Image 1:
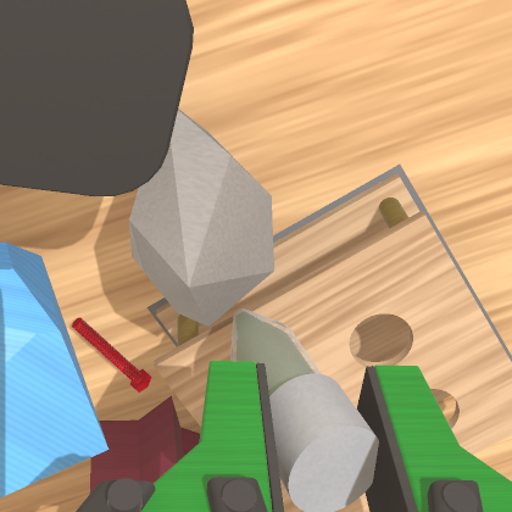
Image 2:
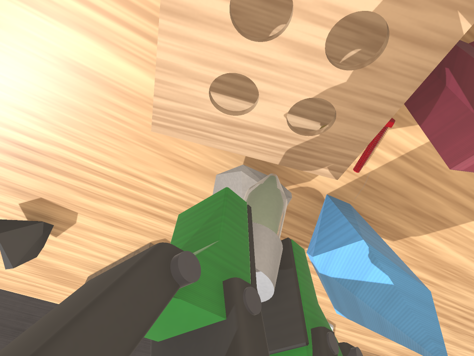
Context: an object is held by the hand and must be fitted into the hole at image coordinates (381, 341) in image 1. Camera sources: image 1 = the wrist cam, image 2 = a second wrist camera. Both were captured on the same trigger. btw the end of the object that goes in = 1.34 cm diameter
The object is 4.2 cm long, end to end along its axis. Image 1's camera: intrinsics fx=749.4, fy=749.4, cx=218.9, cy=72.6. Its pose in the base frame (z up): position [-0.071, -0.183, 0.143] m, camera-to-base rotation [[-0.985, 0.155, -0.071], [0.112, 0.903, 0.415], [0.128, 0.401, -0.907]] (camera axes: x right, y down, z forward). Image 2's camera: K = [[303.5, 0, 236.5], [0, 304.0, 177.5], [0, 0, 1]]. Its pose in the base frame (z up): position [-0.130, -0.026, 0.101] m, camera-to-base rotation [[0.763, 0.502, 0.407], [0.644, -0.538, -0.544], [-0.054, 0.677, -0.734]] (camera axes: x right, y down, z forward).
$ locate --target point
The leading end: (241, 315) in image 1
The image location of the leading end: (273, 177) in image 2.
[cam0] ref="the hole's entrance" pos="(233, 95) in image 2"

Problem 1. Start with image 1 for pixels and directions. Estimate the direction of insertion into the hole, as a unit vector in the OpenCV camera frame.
[-0.06, -0.29, 0.95]
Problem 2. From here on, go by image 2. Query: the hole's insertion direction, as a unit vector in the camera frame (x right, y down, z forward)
[0.09, -0.77, 0.64]
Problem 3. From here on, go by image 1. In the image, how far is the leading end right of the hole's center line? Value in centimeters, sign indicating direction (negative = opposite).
-2.68
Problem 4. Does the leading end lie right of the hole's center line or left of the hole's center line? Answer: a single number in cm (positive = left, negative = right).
2.68
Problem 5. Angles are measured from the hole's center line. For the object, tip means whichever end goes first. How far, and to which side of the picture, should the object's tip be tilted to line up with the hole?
15.0° to the right
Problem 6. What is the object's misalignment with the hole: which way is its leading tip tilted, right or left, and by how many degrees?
Left, 15.0 degrees
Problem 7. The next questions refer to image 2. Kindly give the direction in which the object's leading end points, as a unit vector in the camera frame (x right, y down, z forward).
[0.27, -0.60, 0.75]
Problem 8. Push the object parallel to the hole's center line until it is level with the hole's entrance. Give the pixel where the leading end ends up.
(273, 169)
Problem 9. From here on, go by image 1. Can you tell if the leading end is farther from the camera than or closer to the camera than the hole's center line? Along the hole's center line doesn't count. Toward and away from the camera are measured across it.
Closer
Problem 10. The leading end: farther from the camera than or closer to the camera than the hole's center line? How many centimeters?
1.82 cm closer
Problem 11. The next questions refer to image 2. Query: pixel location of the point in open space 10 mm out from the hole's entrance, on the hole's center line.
(229, 118)
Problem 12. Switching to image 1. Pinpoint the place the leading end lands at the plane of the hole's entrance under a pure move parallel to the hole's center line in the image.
(239, 305)
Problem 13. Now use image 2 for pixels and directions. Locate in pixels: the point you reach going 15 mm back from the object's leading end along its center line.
(264, 206)
